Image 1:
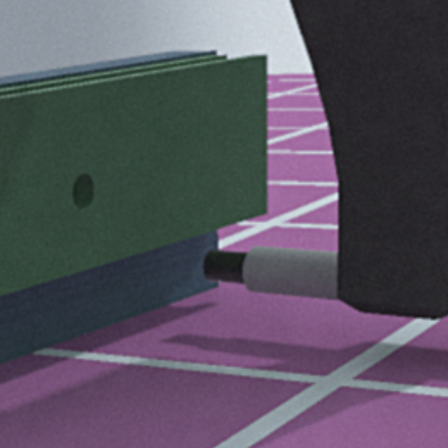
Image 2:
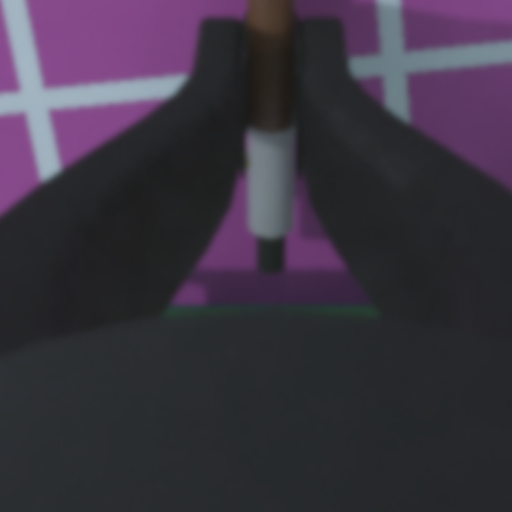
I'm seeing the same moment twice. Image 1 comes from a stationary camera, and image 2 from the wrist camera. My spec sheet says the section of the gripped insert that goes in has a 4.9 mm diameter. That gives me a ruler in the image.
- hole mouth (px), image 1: [83, 191]
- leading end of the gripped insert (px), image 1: [210, 265]
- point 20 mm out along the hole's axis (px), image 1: [205, 197]
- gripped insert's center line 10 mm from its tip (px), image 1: [269, 270]
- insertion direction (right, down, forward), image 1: [-0.72, -0.13, 0.69]
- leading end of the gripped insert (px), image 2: [271, 265]
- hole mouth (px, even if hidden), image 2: [443, 356]
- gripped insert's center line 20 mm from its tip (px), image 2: [271, 154]
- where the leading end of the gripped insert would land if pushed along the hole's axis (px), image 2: [271, 292]
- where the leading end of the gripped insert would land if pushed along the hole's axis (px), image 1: [181, 262]

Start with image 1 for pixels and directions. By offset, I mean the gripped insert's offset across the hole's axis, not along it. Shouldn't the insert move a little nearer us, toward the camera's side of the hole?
Yes

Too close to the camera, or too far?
Too far.

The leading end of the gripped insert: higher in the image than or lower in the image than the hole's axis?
lower

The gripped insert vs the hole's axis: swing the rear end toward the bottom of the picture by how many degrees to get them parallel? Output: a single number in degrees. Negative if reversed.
0

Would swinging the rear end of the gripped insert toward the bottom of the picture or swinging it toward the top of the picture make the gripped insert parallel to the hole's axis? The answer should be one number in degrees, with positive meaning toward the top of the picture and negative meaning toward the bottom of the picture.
0

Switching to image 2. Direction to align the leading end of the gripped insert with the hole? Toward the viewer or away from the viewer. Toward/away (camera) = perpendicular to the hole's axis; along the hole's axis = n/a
toward

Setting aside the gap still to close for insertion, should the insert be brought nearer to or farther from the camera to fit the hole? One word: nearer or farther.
nearer

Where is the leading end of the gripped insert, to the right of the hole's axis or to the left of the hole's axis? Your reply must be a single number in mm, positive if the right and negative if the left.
-27

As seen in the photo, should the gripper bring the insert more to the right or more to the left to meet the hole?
It should bring it more to the right.
